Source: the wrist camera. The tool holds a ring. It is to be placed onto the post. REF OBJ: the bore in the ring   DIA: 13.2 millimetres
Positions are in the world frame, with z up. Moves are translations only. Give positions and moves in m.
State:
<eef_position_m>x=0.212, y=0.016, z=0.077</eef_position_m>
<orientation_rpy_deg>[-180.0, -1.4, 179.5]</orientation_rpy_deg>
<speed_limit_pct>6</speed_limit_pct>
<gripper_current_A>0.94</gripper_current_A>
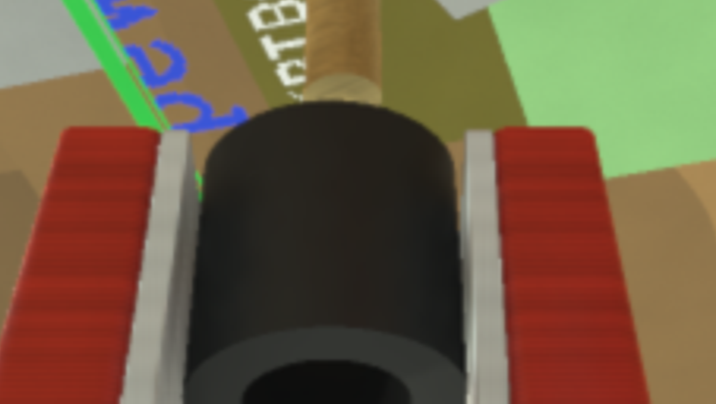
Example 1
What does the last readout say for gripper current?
0.94 A
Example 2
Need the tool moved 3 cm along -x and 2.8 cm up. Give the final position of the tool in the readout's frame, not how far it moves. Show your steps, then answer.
Now at x=0.212, y=0.016, z=0.077
Move by x=-0.030, y=0.000, z=0.028
x: 0.212 - 0.030 = 0.182
y: 0.016 + 0.000 = 0.016
z: 0.077 + 0.028 = 0.105
So: x=0.182, y=0.016, z=0.105
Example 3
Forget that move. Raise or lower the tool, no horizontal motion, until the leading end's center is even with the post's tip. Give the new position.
x=0.212, y=0.016, z=0.067
